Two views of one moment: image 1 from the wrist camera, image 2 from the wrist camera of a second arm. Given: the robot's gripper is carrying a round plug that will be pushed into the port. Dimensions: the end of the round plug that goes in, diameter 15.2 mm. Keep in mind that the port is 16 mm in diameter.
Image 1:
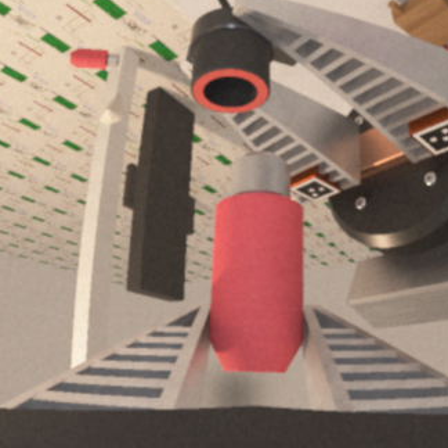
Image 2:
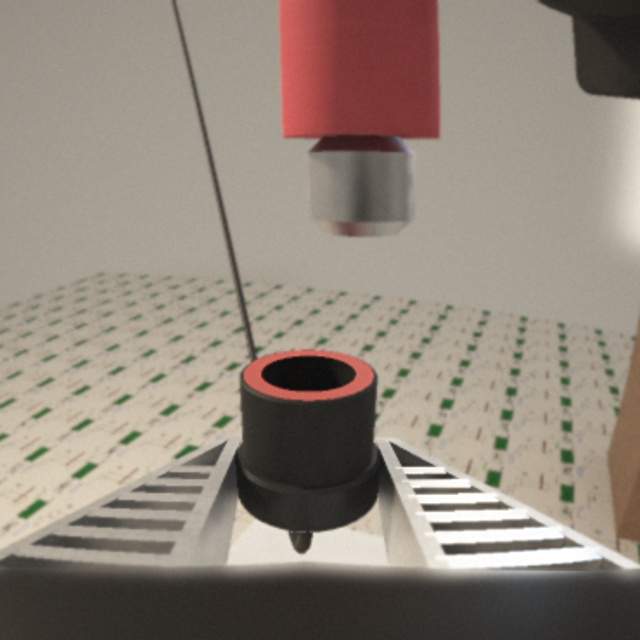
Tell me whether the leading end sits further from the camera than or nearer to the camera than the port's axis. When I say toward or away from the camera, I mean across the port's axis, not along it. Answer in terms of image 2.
Nearer
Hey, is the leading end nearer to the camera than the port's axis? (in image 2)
Yes
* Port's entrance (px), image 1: (230, 92)
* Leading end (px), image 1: (260, 160)
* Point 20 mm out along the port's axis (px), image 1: (228, 151)
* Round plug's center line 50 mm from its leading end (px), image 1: (255, 356)
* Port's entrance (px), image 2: (308, 372)
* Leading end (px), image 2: (361, 232)
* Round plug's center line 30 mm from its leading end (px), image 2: (359, 29)
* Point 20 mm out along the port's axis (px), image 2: (308, 254)
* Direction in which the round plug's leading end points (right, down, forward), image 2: [0.02, 0.90, 0.44]
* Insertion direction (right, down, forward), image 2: [0.00, 0.89, 0.45]
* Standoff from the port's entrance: 24.4 mm
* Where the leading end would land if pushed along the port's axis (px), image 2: (356, 385)
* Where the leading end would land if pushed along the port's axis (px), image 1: (260, 86)
